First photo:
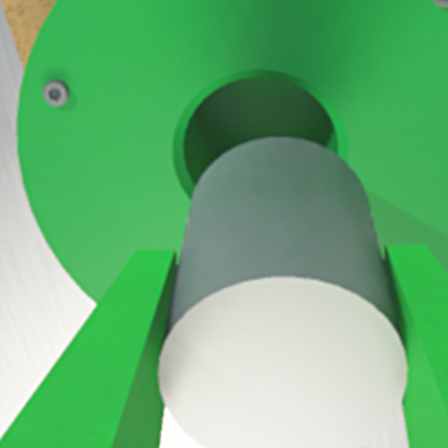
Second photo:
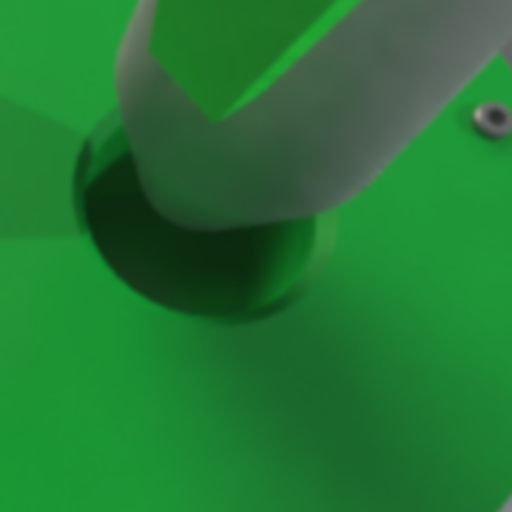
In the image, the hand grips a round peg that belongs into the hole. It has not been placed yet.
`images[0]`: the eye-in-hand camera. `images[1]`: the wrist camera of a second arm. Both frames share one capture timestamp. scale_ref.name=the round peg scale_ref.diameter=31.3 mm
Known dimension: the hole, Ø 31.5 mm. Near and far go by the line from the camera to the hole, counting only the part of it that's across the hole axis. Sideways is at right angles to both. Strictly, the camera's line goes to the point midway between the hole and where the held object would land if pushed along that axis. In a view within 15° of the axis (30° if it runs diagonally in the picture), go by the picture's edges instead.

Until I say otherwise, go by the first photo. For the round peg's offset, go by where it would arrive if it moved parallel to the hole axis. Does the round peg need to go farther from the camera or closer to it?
Closer to the camera, by 1 mm.
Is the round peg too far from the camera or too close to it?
Too far from the camera, by 1 mm.
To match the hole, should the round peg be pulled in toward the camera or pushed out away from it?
Pulled in
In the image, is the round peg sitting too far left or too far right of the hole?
Right
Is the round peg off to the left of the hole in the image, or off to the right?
It's off to the right.
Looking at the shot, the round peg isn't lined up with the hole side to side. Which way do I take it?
Left
